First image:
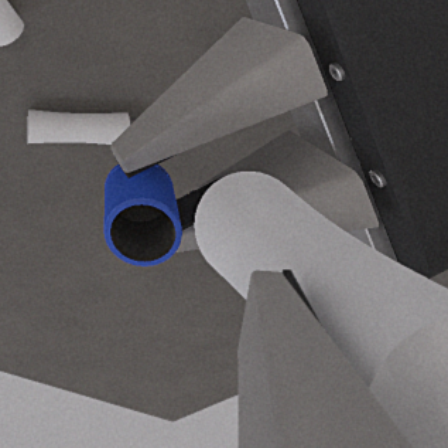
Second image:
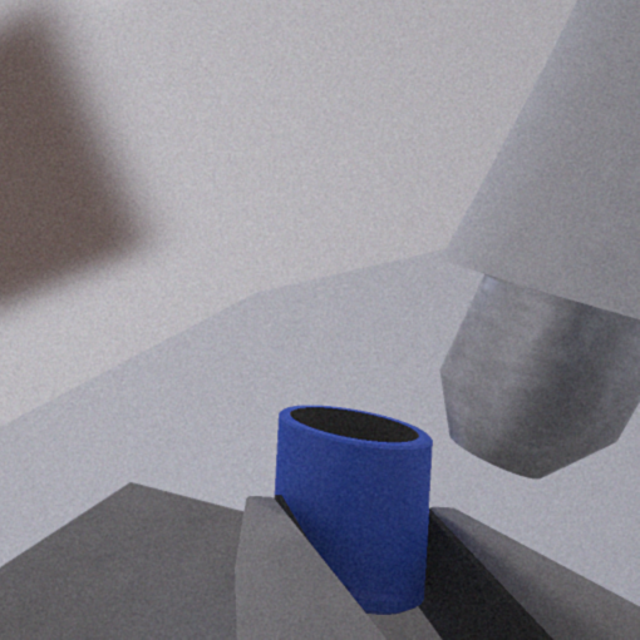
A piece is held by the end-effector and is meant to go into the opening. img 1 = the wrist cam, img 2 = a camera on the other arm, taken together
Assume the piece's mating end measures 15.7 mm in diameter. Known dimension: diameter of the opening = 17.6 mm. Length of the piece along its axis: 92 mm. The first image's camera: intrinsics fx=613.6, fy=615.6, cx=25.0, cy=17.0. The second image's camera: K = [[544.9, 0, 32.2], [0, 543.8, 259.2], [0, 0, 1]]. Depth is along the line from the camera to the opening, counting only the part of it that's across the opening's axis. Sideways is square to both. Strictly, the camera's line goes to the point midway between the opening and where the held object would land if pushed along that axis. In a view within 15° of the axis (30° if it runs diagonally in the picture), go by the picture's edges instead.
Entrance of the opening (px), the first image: (142, 233)
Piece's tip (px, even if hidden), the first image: (223, 203)
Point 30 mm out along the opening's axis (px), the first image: (150, 310)
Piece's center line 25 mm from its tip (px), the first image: (257, 233)
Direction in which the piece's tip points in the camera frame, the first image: [0.03, 0.04, 1.00]
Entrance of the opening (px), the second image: (351, 423)
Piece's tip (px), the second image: (493, 454)
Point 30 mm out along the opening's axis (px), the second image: (361, 234)
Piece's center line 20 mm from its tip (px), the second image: (576, 293)
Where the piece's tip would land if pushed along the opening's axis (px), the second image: (492, 487)
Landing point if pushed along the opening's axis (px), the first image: (221, 195)
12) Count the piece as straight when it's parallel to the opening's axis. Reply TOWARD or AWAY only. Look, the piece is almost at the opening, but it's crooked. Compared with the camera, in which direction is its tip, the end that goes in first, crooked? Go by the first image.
AWAY
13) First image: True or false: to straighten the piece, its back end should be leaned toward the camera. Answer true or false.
false
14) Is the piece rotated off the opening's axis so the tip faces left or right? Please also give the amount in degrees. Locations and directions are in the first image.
9° left
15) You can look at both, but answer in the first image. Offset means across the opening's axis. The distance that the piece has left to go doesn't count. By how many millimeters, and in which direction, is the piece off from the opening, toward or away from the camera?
7.9 mm toward the camera
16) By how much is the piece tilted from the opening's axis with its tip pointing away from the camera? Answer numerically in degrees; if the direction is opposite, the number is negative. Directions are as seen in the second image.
+3
